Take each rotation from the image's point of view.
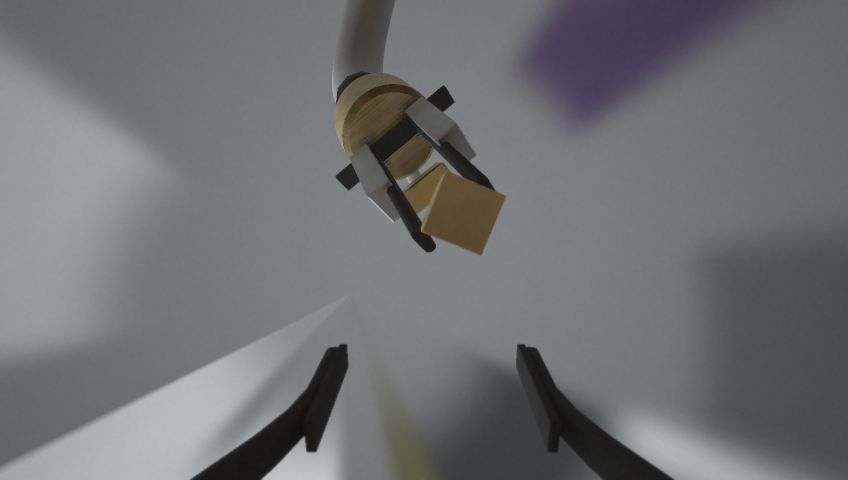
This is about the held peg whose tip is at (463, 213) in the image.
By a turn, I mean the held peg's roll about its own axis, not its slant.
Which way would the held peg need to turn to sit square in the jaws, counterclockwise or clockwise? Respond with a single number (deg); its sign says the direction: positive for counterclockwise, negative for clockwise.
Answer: -29
